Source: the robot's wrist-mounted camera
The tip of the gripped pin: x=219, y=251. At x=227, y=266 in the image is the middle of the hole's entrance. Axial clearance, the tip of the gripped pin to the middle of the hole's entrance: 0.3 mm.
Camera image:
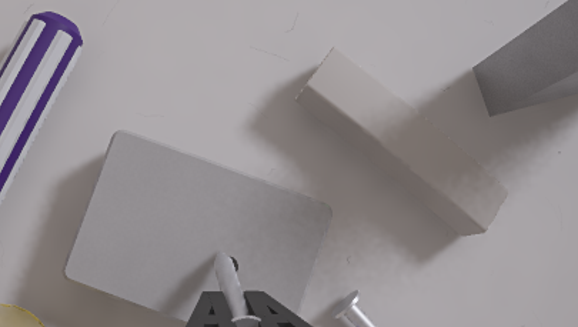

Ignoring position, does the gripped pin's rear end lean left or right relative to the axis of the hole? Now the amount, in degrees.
right, 2°
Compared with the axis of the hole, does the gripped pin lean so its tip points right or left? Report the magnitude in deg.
left, 2°
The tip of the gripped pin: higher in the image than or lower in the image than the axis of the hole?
higher
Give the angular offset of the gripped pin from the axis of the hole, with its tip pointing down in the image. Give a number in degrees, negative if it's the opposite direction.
-28
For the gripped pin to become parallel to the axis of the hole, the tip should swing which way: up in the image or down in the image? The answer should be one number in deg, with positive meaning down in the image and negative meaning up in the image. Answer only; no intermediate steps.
28
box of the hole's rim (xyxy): [216, 255, 238, 277]
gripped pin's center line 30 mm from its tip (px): x=236, y=310
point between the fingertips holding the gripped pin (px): x=232, y=302
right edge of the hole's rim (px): x=238, y=266
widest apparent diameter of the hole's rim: 22 px
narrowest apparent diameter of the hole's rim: 22 px
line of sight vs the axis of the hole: 7°
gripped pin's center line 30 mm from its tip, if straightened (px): x=233, y=245
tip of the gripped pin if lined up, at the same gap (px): x=227, y=266
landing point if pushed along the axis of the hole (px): x=219, y=251
